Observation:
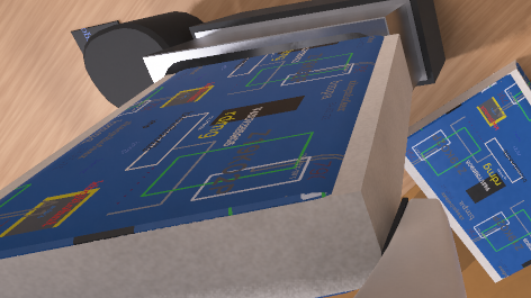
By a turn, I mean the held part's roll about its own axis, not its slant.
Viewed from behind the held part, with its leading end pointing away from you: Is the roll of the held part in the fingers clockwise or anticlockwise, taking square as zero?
Anticlockwise
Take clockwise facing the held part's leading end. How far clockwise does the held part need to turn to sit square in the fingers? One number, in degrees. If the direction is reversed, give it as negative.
-8
